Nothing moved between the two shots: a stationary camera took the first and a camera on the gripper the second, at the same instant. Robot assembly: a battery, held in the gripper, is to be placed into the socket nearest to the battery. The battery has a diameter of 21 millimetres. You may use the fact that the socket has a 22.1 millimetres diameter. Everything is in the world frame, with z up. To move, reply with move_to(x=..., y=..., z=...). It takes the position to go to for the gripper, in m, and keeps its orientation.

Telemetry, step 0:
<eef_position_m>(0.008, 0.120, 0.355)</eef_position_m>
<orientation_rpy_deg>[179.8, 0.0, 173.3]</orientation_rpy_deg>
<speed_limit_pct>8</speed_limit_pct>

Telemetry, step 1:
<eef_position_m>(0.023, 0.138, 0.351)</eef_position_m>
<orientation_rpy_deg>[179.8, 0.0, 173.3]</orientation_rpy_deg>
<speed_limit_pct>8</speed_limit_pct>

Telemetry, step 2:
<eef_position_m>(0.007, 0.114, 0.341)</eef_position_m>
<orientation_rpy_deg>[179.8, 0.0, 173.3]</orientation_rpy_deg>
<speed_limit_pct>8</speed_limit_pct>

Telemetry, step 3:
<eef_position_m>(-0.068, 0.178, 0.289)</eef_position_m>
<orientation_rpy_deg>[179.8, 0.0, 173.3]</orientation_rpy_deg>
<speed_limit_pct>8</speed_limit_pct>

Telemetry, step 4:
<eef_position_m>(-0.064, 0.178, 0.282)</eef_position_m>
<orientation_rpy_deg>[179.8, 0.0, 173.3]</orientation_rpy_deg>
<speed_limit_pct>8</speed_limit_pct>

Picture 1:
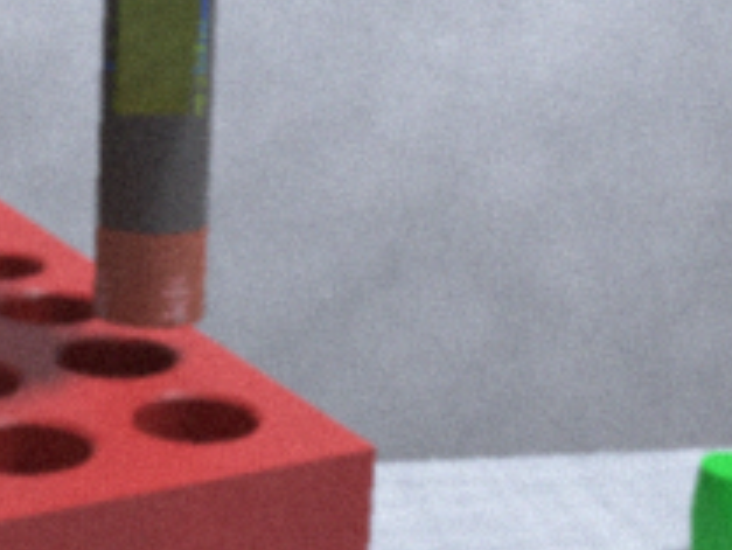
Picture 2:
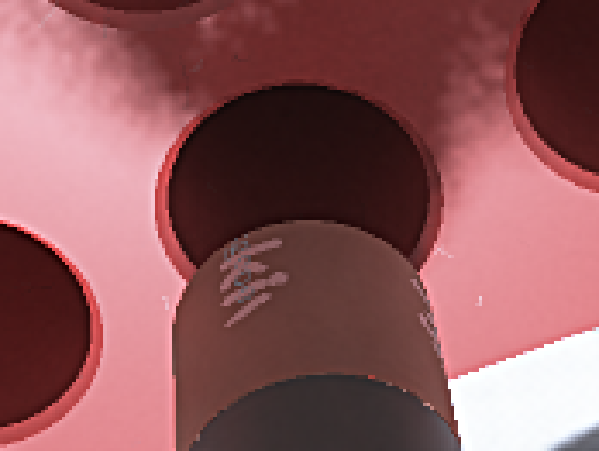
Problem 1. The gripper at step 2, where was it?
(0.007, 0.114, 0.341)

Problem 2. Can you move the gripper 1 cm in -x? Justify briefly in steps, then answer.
Now at (-0.064, 0.178, 0.282)
Move by (-0.010, 0.000, 0.000)
x: -0.064 - 0.010 = -0.074
y: 0.178 + 0.000 = 0.178
z: 0.282 + 0.000 = 0.282
Answer: move_to(x=-0.074, y=0.178, z=0.282)
